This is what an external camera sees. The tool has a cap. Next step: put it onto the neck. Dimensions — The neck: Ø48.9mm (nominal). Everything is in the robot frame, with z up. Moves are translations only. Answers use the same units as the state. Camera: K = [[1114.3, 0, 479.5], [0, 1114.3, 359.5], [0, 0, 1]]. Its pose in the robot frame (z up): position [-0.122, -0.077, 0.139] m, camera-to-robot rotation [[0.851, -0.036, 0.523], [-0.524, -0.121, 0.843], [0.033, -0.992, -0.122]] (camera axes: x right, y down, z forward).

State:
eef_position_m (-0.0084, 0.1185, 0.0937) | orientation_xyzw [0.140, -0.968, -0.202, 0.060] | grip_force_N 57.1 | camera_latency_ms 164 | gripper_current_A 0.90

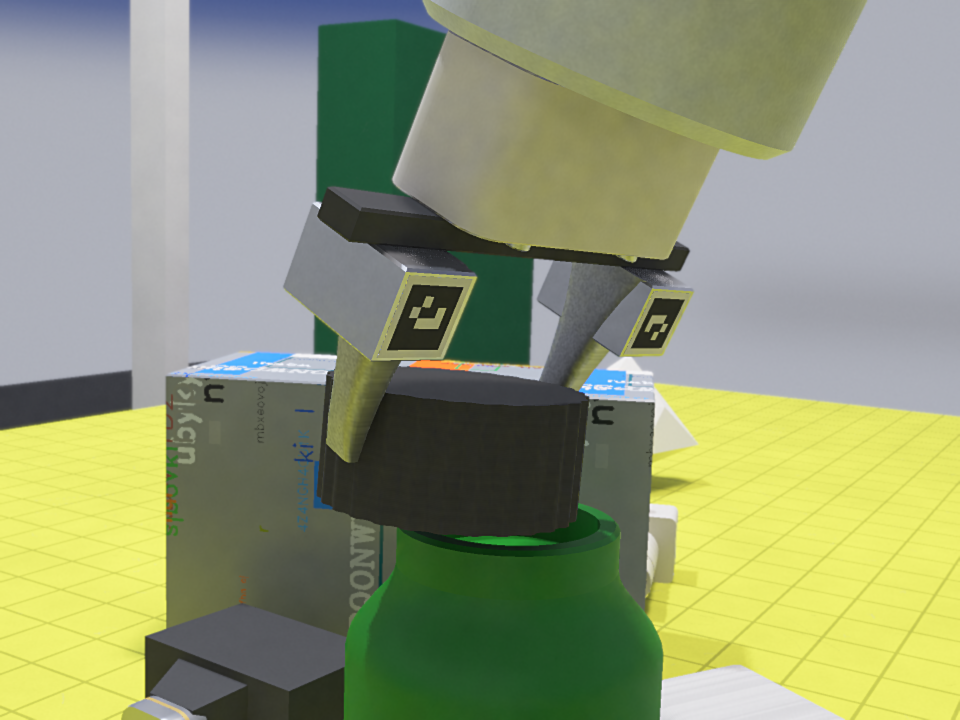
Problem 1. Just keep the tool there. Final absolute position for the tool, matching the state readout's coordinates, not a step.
(-0.0084, 0.1185, 0.0937)
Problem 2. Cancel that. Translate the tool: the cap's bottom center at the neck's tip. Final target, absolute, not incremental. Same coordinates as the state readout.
(0.0106, 0.1241, 0.0864)
